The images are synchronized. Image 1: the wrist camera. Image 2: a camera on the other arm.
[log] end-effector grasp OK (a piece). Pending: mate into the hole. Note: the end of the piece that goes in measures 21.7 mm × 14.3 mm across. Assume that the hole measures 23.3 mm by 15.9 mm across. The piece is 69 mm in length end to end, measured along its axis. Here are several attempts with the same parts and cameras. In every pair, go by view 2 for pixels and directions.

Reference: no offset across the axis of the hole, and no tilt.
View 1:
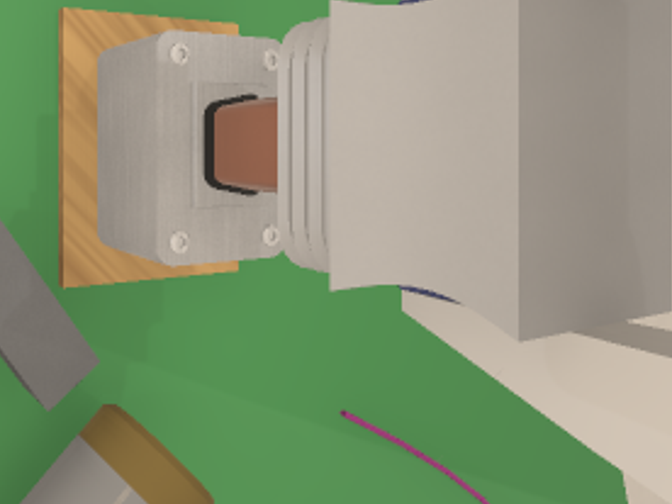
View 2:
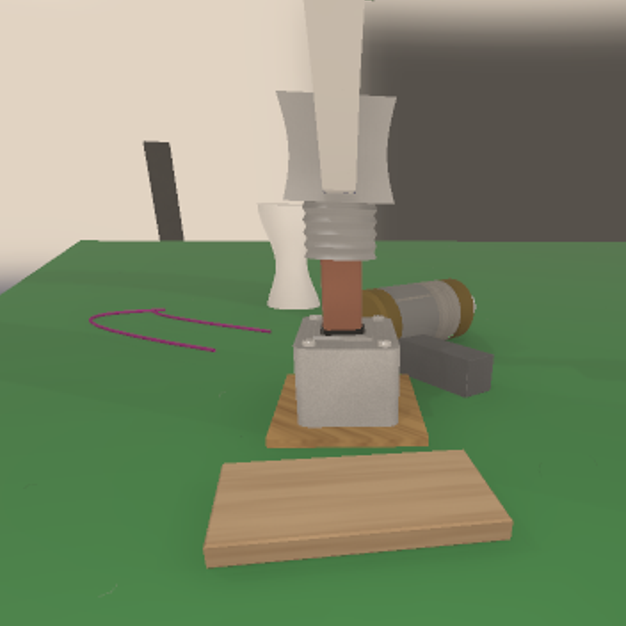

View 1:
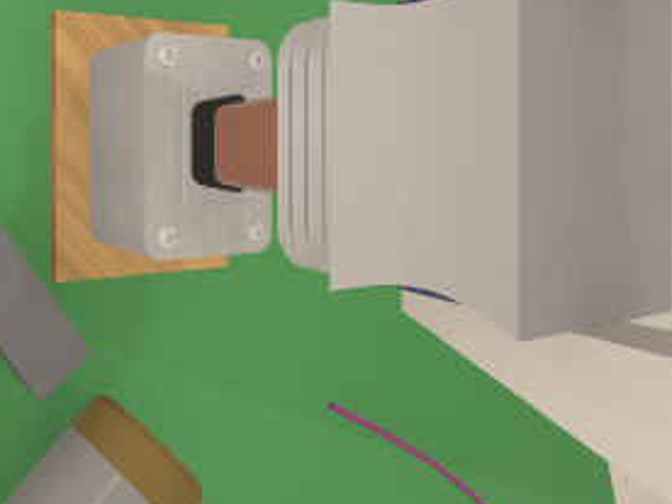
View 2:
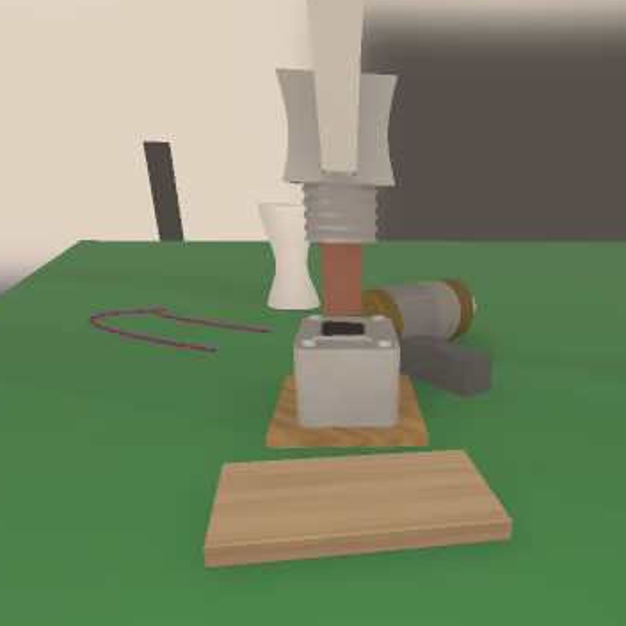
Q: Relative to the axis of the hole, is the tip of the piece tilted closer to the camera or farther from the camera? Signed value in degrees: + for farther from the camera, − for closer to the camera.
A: 0
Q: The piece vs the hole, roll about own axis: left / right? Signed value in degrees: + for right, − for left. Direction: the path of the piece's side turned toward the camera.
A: 0
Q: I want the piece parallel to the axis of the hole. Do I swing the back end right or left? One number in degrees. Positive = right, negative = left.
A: 0

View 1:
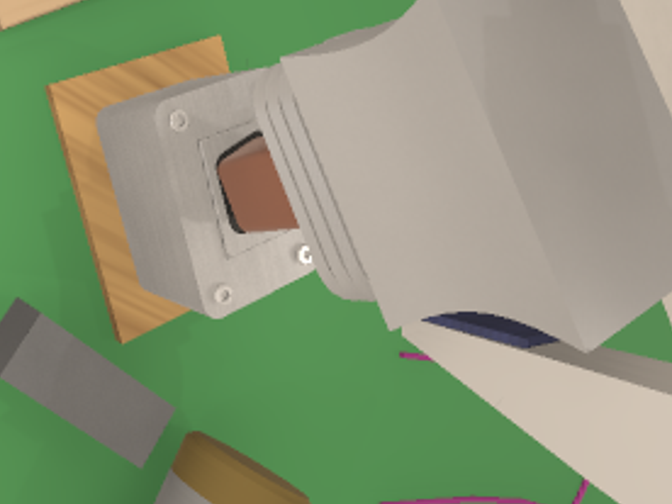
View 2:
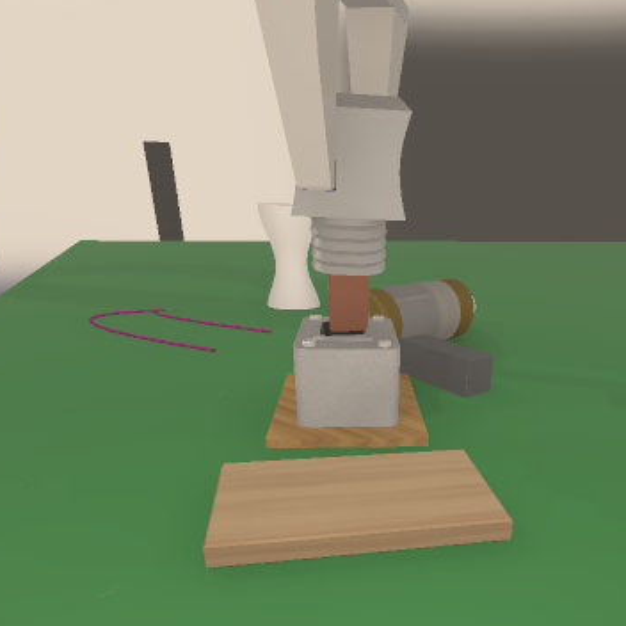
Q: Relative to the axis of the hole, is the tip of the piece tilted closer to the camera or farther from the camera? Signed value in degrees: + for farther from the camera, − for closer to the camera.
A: 12
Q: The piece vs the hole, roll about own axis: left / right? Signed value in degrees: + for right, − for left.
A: 0
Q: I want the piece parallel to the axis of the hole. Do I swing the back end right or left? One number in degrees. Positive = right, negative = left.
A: -1

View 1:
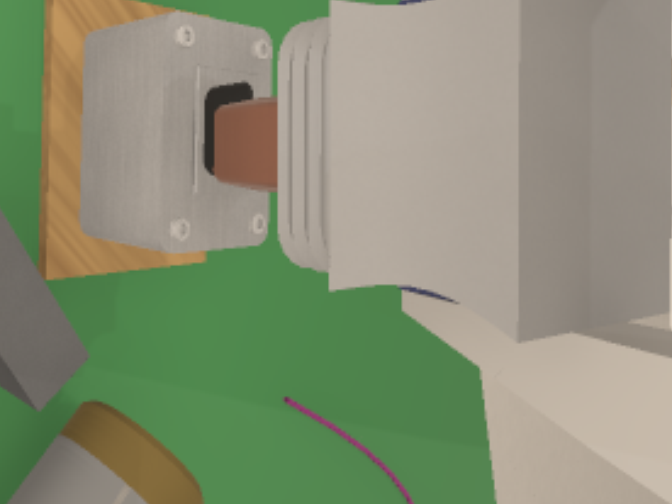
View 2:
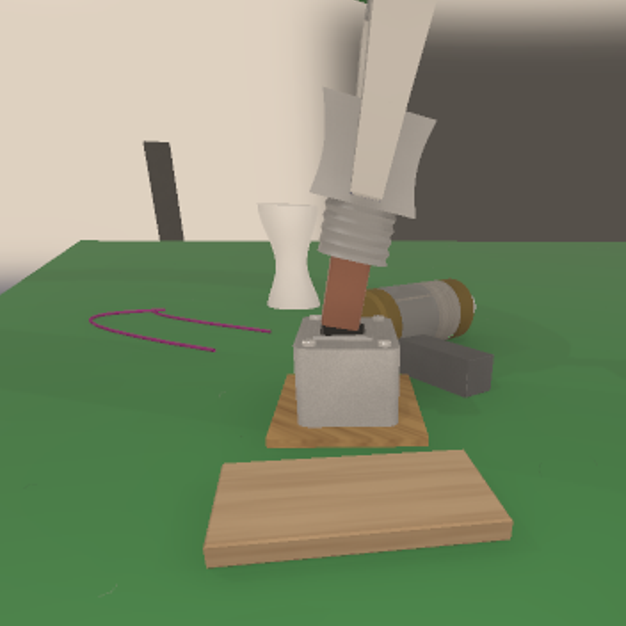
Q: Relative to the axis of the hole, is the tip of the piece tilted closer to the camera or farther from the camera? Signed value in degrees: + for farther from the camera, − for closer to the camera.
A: 0
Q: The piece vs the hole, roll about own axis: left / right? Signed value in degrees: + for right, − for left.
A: 2
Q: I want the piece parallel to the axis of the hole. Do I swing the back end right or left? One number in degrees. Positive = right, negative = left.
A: -11

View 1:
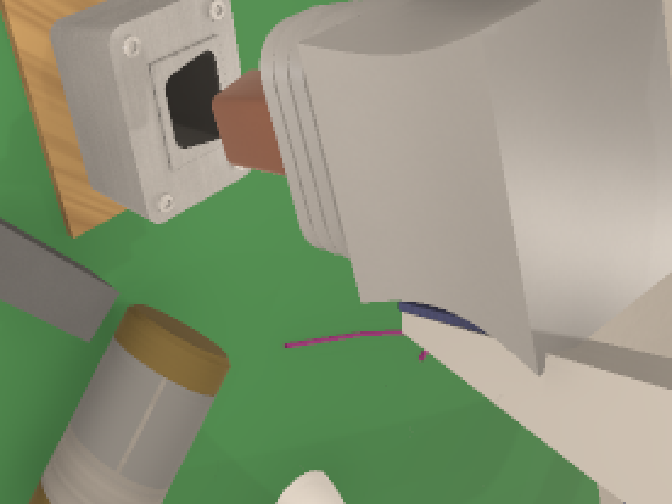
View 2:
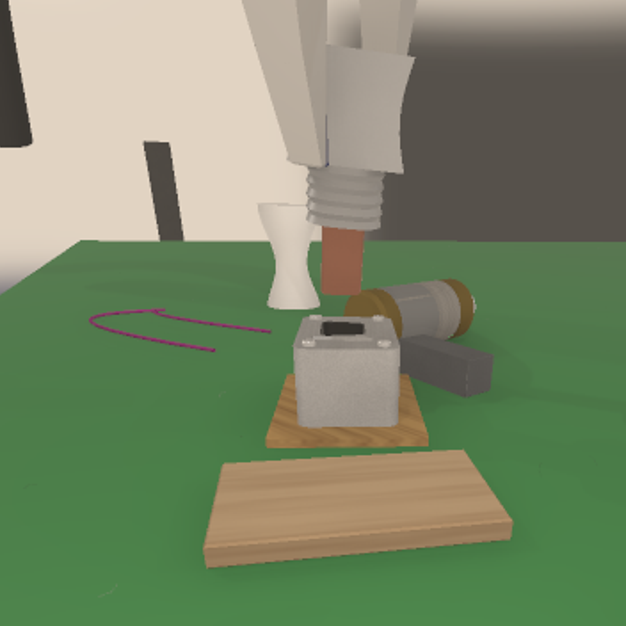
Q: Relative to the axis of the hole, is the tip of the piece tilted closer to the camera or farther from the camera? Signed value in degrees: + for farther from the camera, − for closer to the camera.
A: 9
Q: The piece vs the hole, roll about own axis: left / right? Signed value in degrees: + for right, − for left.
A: 0
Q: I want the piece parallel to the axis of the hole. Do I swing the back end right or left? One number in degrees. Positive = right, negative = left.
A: -4
